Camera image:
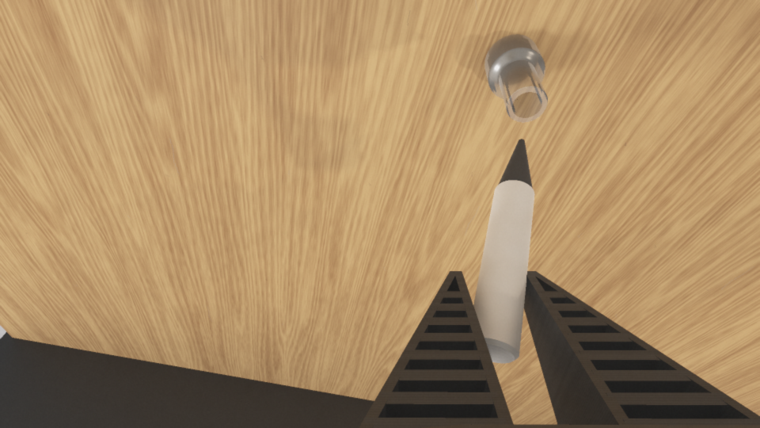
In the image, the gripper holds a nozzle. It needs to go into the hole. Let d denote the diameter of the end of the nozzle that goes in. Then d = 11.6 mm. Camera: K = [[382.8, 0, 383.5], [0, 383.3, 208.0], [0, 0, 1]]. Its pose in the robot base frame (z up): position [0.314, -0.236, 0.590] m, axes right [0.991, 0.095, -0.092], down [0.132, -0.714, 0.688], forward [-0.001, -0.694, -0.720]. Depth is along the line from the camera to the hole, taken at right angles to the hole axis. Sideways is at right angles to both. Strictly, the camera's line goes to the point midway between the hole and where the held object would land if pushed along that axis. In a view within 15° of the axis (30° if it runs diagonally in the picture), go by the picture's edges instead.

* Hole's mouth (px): (527,105)
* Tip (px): (521,141)
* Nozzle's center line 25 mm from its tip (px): (514,188)
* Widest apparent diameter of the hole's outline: 31 px
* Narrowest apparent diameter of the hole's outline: 24 px
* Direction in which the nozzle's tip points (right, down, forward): [0.30, -0.74, 0.60]
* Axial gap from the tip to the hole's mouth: 35 mm
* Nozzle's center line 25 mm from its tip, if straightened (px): (534,184)
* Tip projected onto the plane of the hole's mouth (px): (508,96)
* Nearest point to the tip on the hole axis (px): (543,150)
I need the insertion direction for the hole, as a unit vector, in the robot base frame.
[0.00, 0.00, -1.00]
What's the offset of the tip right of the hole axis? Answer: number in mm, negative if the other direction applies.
-6
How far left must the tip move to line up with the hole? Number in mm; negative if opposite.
-6
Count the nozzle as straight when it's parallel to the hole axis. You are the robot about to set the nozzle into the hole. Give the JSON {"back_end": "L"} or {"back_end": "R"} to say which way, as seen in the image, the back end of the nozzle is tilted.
{"back_end": "L"}
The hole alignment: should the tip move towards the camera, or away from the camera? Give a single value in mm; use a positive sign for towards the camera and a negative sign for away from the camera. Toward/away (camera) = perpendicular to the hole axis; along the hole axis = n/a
-8
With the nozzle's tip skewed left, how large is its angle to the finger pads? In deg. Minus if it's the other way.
-17
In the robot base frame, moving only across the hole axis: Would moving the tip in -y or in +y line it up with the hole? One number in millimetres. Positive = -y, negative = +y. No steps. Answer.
3
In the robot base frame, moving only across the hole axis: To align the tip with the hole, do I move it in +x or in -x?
+x
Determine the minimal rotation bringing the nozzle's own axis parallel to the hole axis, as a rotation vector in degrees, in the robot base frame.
[-8, 12, 0]
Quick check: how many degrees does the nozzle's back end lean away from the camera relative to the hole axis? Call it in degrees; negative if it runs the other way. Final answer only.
0
